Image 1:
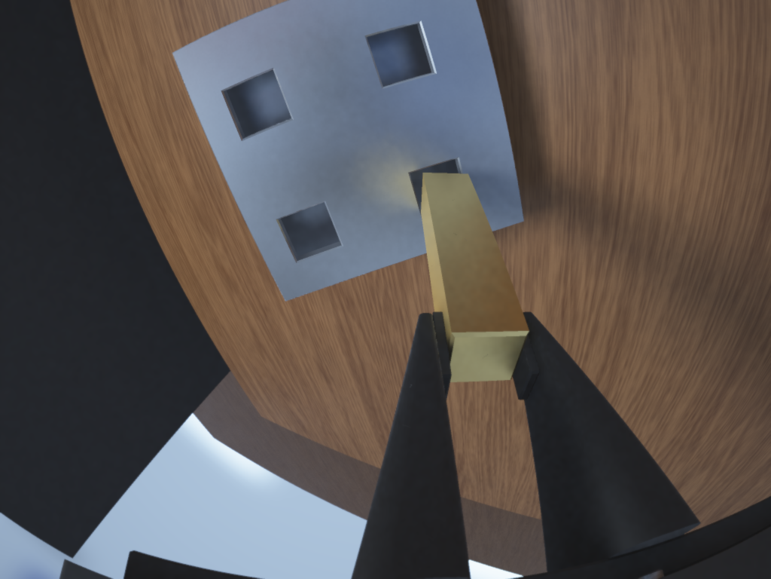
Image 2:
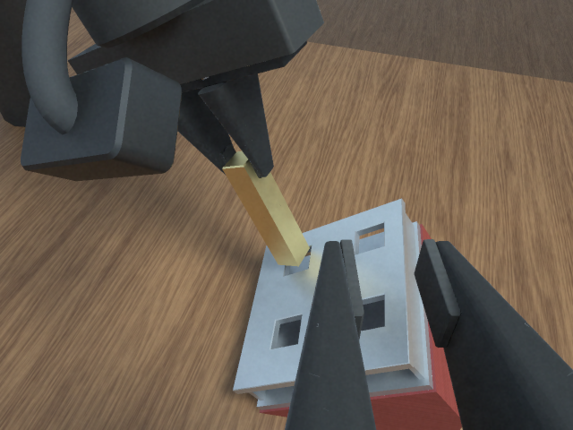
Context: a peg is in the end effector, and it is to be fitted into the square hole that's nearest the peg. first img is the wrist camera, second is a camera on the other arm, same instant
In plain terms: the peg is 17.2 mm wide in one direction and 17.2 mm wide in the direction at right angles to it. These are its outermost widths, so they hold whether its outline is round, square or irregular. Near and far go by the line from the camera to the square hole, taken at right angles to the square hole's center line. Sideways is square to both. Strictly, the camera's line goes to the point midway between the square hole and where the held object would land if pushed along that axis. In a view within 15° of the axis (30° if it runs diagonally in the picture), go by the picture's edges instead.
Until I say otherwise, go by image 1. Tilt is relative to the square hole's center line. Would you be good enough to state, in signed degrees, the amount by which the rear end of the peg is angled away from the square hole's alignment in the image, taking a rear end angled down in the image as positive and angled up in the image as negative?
+9°
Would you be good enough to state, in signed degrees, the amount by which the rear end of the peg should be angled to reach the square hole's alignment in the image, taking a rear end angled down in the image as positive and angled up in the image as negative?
-9°
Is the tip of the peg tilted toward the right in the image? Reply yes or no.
yes
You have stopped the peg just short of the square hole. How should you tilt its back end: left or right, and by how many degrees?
Right, 7°
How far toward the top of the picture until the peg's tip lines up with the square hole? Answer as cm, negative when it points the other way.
0.06
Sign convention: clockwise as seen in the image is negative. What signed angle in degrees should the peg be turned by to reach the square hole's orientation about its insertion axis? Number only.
16
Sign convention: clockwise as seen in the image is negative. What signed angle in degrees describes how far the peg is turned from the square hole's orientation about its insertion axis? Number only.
-16
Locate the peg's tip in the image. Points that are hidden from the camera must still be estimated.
[443, 192]
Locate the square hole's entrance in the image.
[440, 188]
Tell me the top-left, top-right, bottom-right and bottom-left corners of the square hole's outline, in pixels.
[410, 173], [457, 158], [468, 203], [423, 218]
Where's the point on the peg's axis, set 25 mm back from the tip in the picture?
[452, 226]
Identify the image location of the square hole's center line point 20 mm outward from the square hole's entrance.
[454, 205]
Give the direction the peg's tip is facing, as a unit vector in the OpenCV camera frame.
[-0.01, -0.65, 0.76]
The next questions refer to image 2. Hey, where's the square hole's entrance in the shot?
[297, 260]
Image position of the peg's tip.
[294, 257]
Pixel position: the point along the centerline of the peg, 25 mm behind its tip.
[279, 230]
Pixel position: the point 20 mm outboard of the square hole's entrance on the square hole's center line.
[280, 243]
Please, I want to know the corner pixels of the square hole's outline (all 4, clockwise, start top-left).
[287, 253], [311, 245], [307, 268], [283, 275]
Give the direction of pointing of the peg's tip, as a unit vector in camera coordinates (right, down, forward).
[0.40, 0.75, 0.52]
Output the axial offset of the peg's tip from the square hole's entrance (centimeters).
0.34
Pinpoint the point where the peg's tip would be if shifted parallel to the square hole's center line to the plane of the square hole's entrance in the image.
[297, 260]
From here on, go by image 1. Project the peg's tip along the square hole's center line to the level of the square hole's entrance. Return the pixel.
[441, 190]
